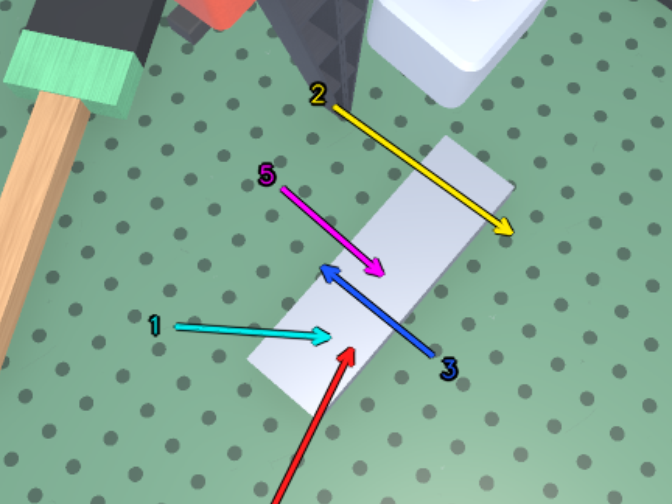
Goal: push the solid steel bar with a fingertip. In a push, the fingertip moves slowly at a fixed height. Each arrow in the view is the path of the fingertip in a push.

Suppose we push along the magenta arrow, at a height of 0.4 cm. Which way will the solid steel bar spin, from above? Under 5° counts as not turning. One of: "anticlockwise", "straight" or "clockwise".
straight
